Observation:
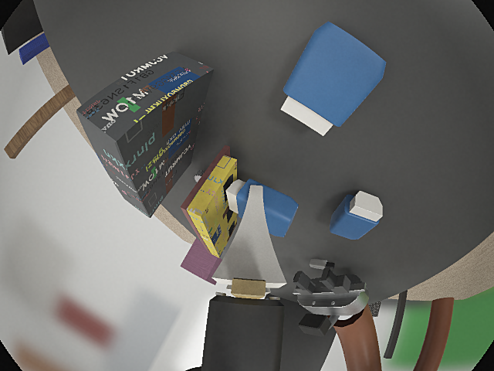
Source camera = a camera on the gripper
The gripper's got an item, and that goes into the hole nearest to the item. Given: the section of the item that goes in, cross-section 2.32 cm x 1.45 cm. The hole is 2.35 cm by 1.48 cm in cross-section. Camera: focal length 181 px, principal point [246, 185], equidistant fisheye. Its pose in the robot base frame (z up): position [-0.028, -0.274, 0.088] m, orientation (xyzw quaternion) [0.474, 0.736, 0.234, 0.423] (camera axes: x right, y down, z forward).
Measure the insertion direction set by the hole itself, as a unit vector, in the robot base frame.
[0.16, -0.99, 0.00]

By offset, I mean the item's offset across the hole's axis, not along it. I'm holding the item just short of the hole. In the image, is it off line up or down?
down

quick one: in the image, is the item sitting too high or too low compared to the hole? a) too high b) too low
b

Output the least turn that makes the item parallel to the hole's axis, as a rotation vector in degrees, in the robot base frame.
[-8, -1, -6]

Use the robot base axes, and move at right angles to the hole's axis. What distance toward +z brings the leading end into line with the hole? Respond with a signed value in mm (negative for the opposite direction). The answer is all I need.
-4.4

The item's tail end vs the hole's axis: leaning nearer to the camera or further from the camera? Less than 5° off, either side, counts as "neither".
nearer

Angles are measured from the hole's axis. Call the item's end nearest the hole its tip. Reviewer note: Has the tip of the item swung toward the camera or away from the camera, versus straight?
The tip has swung 9° away from the camera.

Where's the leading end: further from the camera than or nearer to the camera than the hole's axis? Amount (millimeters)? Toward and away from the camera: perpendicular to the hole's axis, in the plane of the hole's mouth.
Unclear from this view: somewhere between 14.0 mm nearer and 2.0 mm nearer. A closer look or another angle would help.

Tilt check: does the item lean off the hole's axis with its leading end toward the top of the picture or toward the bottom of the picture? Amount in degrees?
4° up

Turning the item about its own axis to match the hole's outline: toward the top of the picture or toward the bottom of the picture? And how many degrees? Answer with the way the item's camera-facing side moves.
2° down

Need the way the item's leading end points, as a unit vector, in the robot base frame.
[0.25, -0.96, -0.14]
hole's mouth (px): [228, 187]
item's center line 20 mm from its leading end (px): [258, 205]
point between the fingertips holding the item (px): [255, 200]
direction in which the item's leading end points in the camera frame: [-0.85, -0.40, 0.35]
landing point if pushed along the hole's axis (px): [225, 190]
